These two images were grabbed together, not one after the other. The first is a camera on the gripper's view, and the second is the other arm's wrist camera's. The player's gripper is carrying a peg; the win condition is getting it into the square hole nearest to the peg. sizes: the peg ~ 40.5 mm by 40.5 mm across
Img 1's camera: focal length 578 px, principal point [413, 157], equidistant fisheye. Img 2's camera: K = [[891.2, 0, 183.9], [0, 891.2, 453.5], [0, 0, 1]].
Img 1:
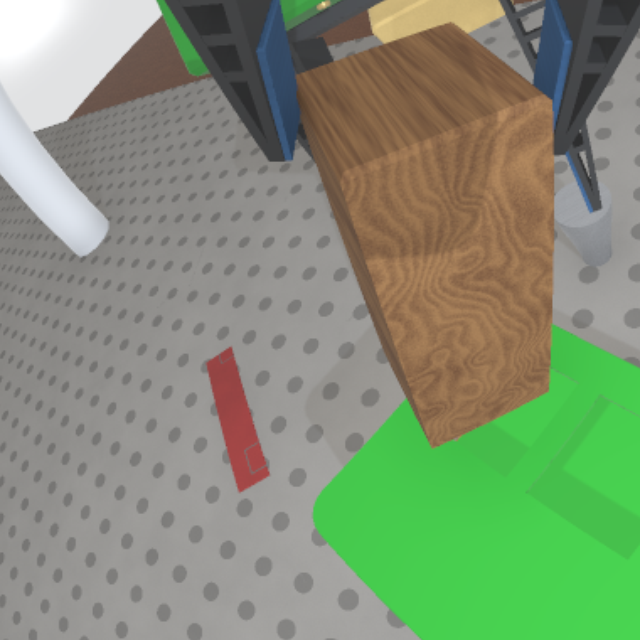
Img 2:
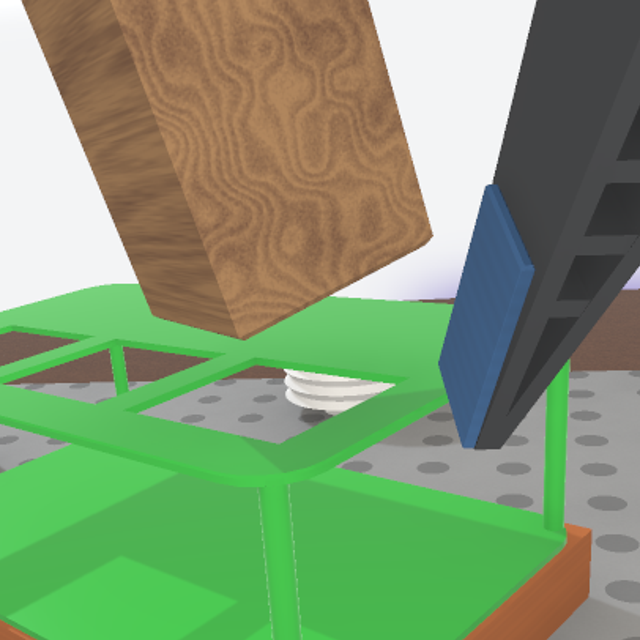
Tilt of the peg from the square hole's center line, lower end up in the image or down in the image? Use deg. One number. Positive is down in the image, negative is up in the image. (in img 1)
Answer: 3

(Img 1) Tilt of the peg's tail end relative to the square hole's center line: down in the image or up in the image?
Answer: Up

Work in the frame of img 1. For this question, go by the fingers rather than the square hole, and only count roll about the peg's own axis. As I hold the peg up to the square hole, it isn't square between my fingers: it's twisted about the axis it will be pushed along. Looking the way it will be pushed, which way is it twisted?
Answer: Counterclockwise

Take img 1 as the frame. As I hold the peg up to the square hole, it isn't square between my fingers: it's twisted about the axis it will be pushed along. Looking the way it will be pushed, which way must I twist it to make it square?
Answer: Clockwise

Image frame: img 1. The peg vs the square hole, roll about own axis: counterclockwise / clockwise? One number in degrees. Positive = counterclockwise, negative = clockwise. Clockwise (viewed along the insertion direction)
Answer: -21

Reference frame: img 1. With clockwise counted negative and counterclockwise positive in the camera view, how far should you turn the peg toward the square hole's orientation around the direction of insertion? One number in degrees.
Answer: +21°
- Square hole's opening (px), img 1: [499, 401]
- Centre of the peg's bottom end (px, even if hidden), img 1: [463, 374]
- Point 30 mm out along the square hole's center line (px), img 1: [470, 366]
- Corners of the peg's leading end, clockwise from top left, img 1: [389, 355], [488, 310], [543, 392], [434, 445]
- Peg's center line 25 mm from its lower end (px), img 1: [455, 333]
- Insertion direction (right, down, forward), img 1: [0.41, 0.69, 0.60]
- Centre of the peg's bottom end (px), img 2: [283, 284]
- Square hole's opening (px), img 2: [265, 394]
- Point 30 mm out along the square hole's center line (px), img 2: [251, 242]
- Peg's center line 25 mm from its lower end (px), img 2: [238, 155]
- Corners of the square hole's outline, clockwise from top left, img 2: [122, 410], [255, 357], [410, 377], [279, 444]
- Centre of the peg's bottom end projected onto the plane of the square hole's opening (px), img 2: [292, 394]
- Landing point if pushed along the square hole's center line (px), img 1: [484, 398]

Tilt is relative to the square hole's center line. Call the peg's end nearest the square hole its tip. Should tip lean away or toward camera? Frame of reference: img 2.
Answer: toward

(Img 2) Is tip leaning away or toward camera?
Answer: away
